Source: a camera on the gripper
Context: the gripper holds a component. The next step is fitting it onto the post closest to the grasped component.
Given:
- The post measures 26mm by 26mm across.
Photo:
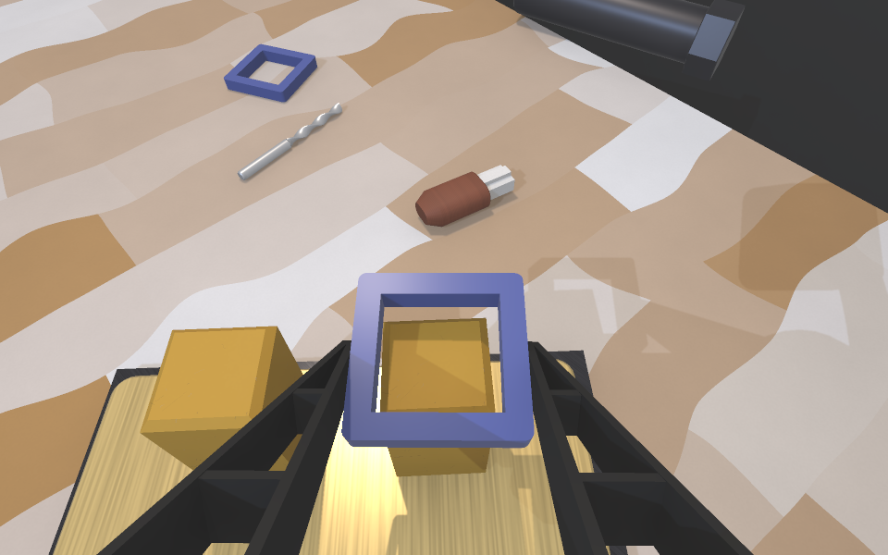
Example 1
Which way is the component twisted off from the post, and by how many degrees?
Clockwise, 3°
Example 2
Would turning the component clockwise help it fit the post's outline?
No.
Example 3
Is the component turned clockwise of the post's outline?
Yes.
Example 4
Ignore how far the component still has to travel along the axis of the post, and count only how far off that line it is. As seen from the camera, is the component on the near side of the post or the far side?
near
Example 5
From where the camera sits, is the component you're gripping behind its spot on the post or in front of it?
In front
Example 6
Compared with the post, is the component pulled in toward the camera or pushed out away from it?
Pulled in
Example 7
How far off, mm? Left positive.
-1 mm
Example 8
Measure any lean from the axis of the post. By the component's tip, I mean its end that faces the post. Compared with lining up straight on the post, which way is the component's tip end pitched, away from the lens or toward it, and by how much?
Away from the lens, 6°
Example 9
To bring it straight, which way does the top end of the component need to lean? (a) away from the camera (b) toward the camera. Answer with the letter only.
a
